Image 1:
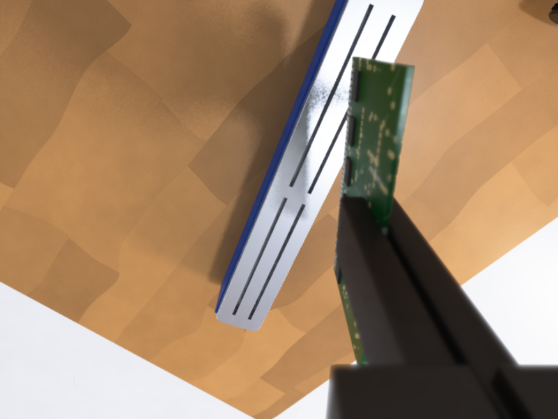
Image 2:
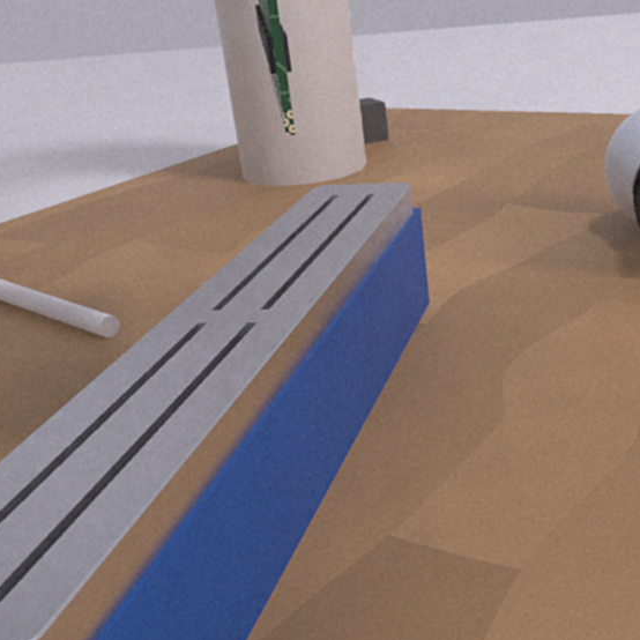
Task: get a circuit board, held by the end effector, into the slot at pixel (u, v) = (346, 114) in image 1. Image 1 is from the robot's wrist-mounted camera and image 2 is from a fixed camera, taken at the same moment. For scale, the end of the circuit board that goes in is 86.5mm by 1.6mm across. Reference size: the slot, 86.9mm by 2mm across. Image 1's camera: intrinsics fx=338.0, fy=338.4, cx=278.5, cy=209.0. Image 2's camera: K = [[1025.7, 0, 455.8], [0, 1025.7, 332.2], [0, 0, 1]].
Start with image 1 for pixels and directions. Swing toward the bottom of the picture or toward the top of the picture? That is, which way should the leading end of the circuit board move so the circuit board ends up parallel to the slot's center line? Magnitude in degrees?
0 degrees

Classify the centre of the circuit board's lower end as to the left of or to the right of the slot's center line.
Left

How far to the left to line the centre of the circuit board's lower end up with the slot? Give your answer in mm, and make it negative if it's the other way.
-7

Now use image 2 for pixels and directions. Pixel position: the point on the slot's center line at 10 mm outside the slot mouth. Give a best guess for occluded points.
(321, 202)

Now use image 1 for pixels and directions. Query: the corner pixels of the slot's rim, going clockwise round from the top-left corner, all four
(389, 18), (394, 20), (312, 191), (308, 190)

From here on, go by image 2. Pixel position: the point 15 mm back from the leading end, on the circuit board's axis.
(269, 22)

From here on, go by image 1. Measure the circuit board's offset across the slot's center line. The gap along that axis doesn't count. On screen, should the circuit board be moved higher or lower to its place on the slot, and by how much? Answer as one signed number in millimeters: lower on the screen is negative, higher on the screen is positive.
+17 mm

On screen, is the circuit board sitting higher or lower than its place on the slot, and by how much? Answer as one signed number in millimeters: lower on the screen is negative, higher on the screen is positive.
-17 mm

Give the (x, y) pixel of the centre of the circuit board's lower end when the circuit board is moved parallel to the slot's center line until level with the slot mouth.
(330, 150)

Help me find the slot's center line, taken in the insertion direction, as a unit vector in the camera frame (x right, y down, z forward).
[0.00, -0.44, 0.90]

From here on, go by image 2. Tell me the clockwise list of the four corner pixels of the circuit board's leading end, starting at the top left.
(268, 72), (275, 71), (295, 132), (285, 133)

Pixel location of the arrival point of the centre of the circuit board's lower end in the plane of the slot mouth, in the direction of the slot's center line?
(304, 268)

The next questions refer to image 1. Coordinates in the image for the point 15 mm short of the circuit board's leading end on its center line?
(350, 192)

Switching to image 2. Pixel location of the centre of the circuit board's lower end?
(279, 97)

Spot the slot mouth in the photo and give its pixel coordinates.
(326, 242)

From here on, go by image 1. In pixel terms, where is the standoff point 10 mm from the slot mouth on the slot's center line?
(350, 118)

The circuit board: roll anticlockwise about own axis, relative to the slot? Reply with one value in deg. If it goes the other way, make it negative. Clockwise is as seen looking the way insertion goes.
22

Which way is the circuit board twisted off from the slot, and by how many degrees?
Counterclockwise, 22°

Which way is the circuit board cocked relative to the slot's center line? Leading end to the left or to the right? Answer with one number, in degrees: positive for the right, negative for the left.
0

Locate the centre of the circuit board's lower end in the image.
(343, 177)

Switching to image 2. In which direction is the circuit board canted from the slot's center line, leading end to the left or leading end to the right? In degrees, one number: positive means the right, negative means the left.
0
